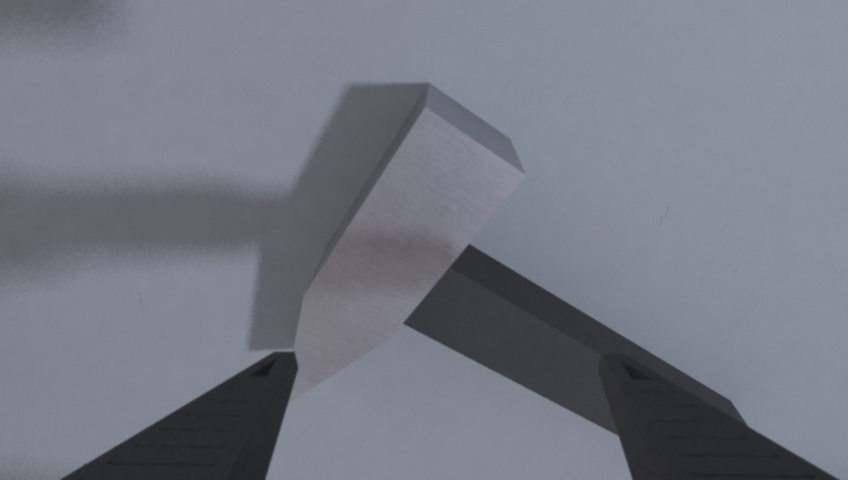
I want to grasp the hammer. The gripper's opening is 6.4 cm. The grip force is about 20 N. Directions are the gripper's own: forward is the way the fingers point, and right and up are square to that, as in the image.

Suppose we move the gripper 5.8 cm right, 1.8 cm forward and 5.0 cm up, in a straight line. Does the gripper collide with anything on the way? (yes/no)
no
